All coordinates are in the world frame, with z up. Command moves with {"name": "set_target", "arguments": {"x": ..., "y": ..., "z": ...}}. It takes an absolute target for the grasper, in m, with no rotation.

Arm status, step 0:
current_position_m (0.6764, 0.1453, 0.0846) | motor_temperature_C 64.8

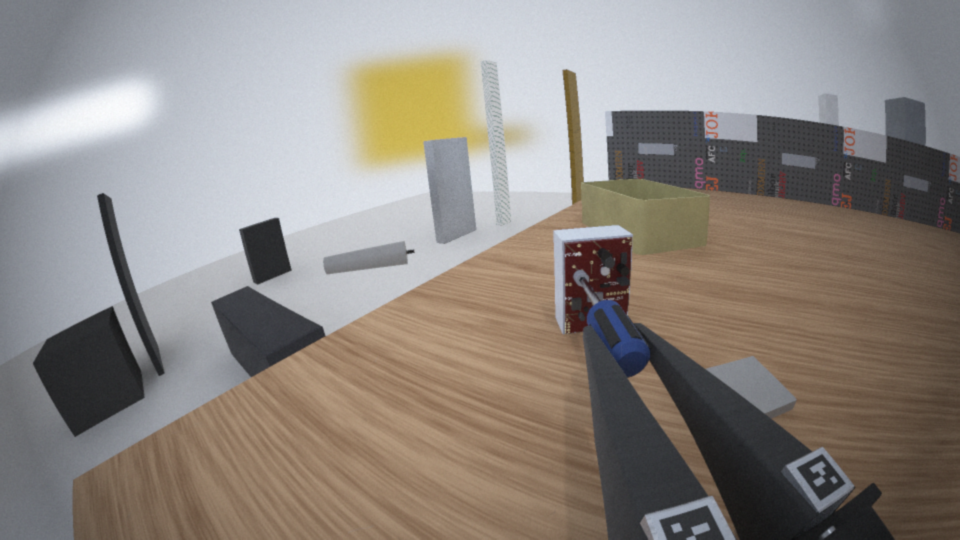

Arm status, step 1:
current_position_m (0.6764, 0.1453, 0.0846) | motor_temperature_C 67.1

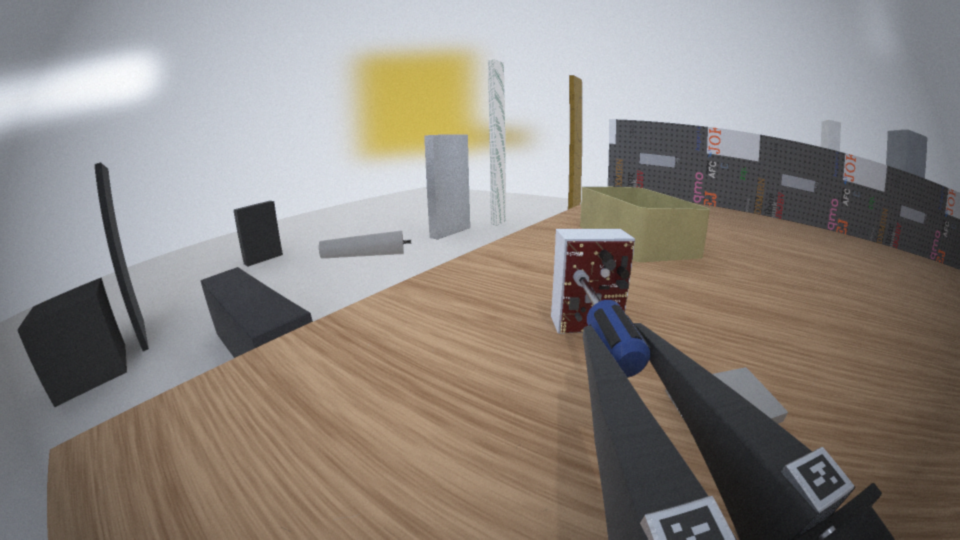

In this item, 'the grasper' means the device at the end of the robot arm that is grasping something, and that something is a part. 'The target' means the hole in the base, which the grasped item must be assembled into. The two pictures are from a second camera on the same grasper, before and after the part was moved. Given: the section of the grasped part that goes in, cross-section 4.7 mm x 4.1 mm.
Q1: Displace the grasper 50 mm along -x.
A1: {"name": "set_target", "arguments": {"x": 0.6264, "y": 0.1453, "z": 0.0846}}
